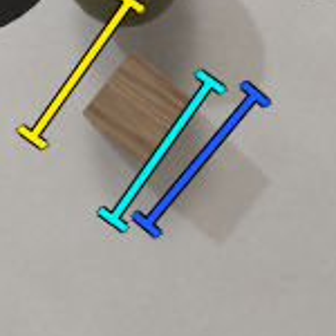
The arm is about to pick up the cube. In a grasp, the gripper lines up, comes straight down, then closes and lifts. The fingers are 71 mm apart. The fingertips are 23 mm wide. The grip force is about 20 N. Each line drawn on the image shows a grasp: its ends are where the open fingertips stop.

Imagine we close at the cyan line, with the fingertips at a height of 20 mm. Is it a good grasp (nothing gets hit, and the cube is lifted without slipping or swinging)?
Yes.
